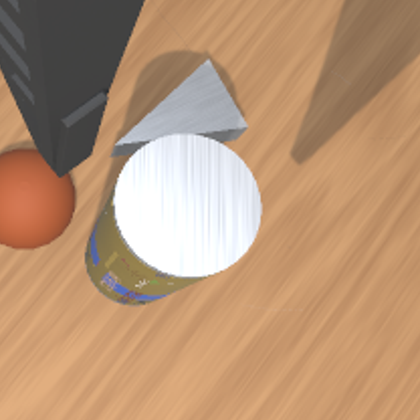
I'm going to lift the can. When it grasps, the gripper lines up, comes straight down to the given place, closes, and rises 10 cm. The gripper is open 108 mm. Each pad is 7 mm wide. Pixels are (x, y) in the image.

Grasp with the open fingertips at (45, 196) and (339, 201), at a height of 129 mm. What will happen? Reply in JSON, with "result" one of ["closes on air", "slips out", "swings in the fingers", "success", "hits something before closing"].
{"result": "success"}
